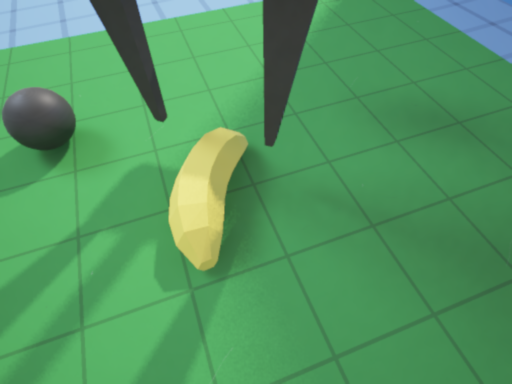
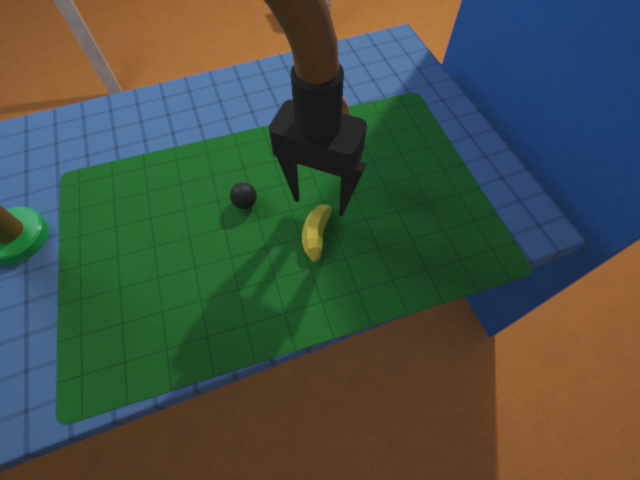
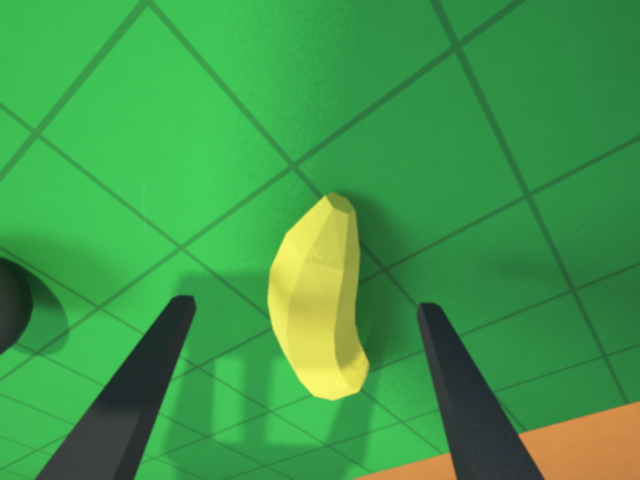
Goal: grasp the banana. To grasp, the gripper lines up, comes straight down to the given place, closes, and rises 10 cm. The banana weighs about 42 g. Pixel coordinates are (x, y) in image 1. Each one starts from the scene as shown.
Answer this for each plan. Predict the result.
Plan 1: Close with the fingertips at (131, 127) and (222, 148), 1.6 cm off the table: A finger hits the banana on the way in.
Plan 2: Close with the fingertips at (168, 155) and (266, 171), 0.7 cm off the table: It's held firmly, and lifts cleanly.
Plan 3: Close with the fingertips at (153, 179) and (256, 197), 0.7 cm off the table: It's held firmly, and lifts cleanly.
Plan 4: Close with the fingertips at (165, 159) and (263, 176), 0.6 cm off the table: It's held firmly, and lifts cleanly.
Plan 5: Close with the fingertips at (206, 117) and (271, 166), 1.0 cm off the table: It slips out of the fingers as they lift.
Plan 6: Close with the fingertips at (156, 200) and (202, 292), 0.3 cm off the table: A finger catches its edge, and pushes it aside.
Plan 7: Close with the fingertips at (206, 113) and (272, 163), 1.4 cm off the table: It slips out of the fingers as they lift.
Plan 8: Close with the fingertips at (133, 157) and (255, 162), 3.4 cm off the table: The fingers miss it, and close on air.
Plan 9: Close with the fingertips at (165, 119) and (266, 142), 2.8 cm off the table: The fingers miss it, and close on air.
